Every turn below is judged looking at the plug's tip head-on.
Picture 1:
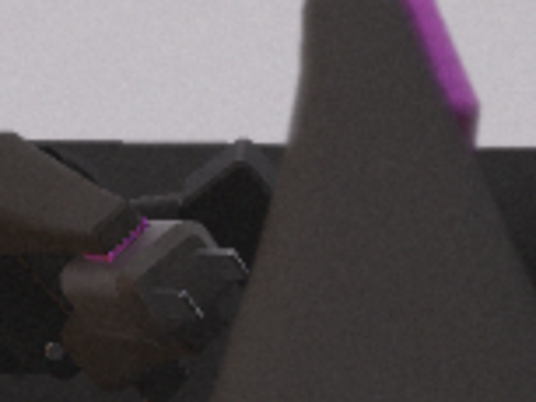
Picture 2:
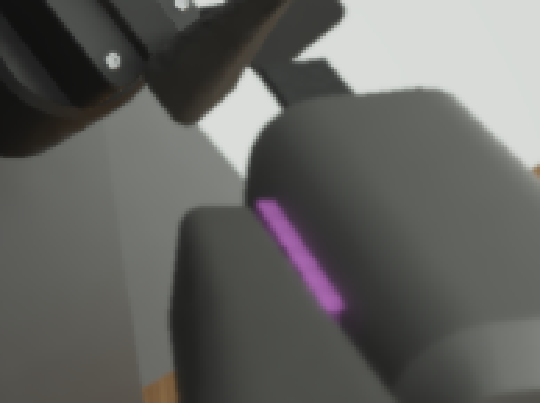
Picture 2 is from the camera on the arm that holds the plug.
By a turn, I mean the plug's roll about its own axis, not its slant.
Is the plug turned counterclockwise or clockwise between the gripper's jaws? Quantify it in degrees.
clockwise, 6°

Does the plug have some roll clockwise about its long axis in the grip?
yes

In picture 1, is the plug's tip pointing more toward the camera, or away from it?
toward
